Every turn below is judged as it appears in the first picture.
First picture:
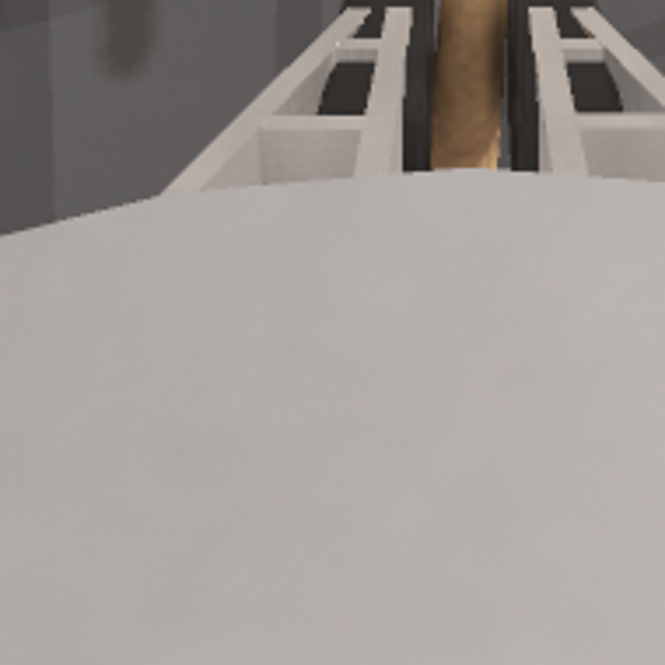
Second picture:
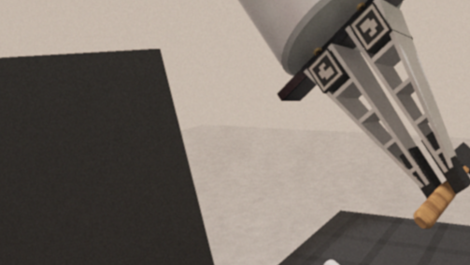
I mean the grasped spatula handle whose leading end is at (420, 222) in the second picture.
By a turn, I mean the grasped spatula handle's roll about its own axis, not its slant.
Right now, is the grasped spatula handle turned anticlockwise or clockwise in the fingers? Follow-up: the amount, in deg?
15 degrees clockwise
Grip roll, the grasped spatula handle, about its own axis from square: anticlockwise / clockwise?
clockwise
